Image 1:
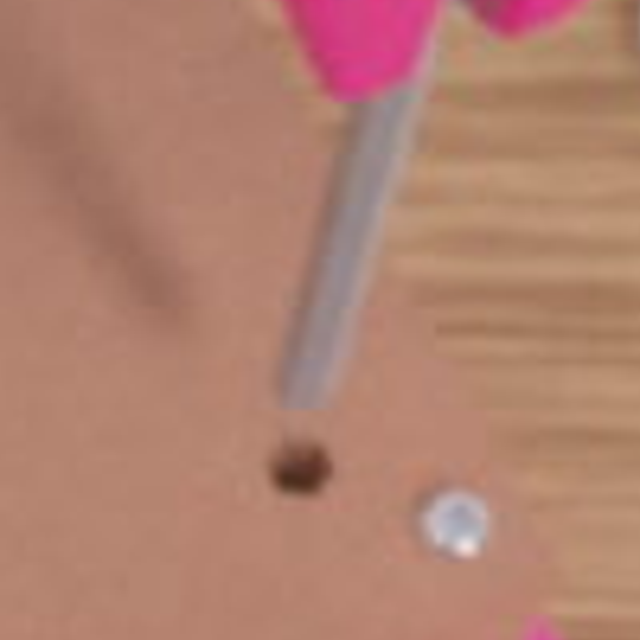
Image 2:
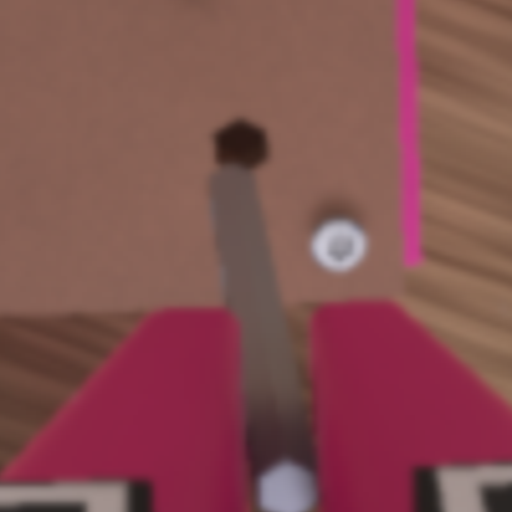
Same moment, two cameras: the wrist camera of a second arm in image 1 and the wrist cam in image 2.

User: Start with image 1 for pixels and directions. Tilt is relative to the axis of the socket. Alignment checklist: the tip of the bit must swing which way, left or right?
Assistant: right
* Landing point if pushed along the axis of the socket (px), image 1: [284, 468]
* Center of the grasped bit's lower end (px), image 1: [301, 388]
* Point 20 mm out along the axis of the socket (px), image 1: [334, 311]
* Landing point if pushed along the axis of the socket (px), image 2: [228, 144]
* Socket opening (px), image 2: [240, 146]
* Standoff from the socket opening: 10.7 mm
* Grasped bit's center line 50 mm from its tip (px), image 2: [285, 472]
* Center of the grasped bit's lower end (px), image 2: [231, 186]
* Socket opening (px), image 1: [299, 466]
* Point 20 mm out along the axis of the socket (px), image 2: [248, 228]
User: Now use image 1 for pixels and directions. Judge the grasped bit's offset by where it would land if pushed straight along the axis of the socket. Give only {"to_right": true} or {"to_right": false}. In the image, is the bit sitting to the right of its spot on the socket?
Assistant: {"to_right": false}
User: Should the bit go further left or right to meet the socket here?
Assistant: right
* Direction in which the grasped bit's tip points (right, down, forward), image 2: [-0.14, -0.15, 0.98]
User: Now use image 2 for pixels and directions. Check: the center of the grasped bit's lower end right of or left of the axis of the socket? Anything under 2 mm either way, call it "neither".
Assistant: neither
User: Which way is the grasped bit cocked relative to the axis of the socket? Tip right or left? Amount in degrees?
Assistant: Left, 2°
